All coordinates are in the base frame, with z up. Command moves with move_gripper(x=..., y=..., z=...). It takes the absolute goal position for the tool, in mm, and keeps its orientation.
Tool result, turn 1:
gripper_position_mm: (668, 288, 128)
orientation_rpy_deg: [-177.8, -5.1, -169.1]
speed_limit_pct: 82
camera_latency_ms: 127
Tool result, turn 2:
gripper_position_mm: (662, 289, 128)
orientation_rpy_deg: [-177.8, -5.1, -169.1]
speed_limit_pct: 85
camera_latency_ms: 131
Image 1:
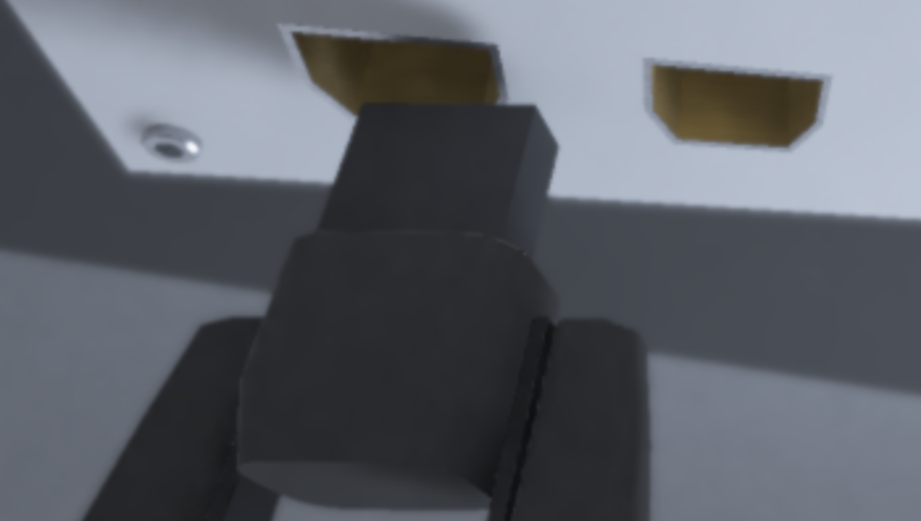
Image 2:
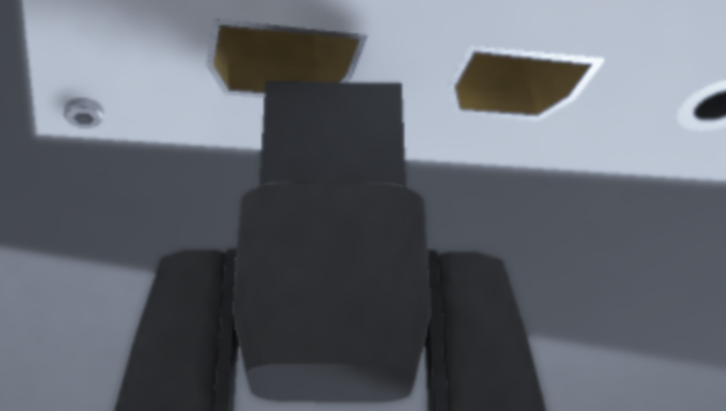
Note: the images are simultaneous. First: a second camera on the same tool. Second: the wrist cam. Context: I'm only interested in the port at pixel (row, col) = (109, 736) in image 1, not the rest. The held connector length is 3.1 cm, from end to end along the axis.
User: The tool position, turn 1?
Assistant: (668, 288, 128)
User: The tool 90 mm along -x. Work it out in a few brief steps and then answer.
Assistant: Now at (662, 289, 128)
Move by (-90, 0, 0)
x: 662 - 90 = 572
y: 289 + 0 = 289
z: 128 + 0 = 128
=> move_gripper(x=572, y=289, z=128)
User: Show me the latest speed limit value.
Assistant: 85%
